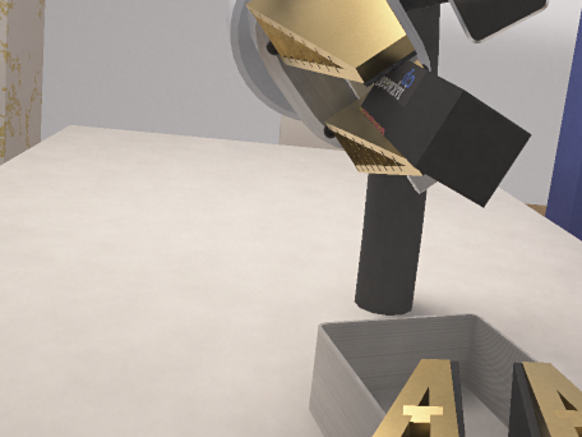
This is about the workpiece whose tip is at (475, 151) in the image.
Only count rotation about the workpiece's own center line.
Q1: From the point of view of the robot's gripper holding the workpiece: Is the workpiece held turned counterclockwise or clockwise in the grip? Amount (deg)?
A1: clockwise, 25°

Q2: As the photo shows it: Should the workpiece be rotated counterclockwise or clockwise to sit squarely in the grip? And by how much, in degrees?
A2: clockwise, 25°
